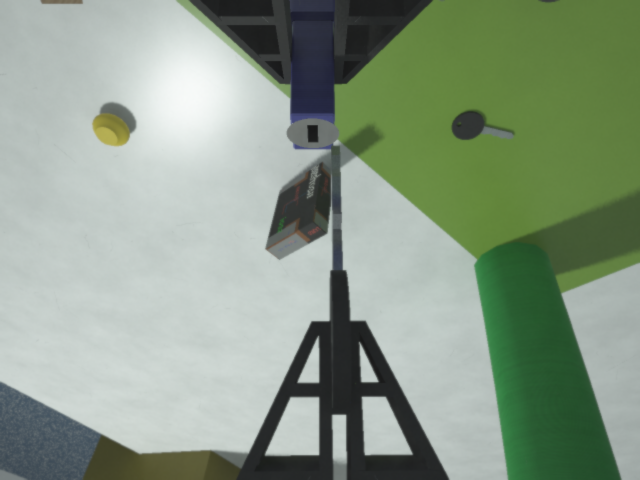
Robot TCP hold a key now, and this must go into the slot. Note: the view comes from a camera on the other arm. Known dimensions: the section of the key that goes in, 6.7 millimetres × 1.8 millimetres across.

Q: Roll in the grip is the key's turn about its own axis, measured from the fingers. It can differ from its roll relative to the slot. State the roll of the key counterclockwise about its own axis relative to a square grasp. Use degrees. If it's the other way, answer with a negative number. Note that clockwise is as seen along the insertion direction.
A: 0
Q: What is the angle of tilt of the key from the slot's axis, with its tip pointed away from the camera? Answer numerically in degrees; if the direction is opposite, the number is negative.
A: -2
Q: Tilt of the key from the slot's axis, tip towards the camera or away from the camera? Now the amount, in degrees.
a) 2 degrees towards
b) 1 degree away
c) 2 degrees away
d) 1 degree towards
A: a
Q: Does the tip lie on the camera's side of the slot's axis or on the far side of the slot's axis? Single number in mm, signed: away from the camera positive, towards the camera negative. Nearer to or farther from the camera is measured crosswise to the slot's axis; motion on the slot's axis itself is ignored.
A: -12
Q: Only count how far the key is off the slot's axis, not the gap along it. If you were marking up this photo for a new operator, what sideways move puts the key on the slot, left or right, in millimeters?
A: Left, 5 mm
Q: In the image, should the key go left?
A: Yes
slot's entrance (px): (312, 134)
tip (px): (335, 147)
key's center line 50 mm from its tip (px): (339, 405)
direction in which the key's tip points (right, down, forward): [-0.01, -0.96, 0.29]
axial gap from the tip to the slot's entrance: 11 mm
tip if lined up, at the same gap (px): (312, 174)
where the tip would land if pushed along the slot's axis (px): (334, 103)
